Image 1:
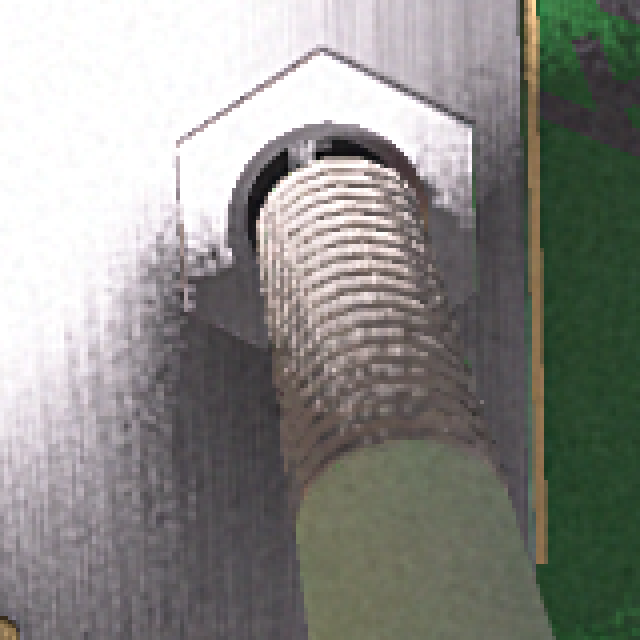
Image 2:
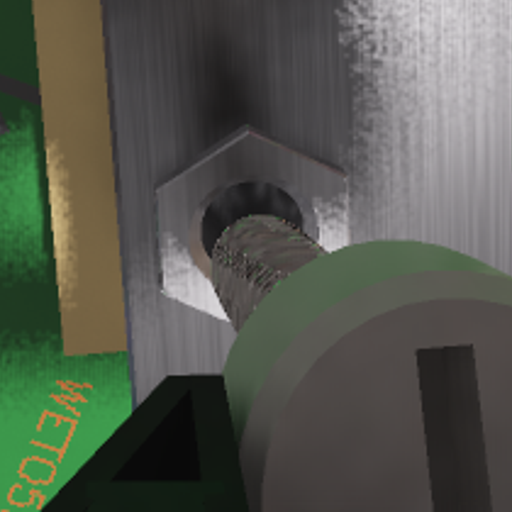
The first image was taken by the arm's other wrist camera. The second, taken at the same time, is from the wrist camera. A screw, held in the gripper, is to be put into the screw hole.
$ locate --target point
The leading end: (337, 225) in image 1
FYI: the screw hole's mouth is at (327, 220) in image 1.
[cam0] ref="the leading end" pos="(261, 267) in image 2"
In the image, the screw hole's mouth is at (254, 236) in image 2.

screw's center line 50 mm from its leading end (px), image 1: (417, 588)
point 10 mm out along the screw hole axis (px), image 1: (340, 241)
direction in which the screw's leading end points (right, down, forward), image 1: [0.03, -0.48, 0.88]
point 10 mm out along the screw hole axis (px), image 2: (264, 267)
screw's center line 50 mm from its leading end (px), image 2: (335, 354)
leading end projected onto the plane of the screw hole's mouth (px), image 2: (254, 242)
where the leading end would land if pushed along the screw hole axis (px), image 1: (327, 210)
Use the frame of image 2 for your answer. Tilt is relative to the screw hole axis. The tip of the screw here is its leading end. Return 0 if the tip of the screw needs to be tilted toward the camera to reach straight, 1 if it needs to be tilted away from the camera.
0
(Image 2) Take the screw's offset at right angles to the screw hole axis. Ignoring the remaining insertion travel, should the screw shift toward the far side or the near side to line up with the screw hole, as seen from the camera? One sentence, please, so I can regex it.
It should shift toward the near side.
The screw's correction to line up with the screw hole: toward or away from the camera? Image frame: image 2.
Toward
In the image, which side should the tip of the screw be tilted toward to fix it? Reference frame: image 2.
Right
